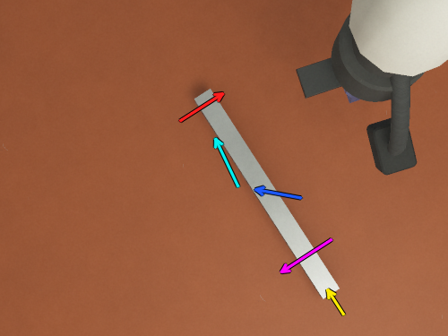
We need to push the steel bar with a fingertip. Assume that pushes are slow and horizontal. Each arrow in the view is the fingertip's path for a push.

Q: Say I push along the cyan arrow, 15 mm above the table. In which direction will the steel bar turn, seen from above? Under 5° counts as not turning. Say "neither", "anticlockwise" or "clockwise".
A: neither
